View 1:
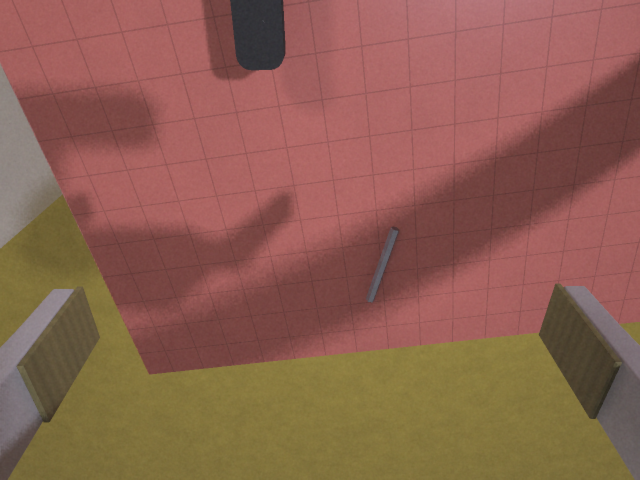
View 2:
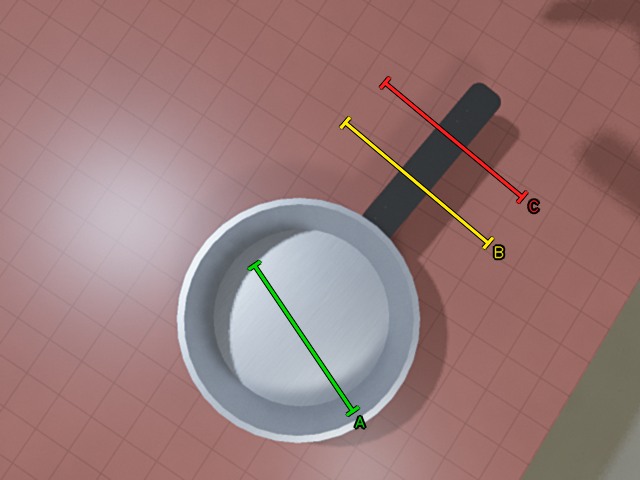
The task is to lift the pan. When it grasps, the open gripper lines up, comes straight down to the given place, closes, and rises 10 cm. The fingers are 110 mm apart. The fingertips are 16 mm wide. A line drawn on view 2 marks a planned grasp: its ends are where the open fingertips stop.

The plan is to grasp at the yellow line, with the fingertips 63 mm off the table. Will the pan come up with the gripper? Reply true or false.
false
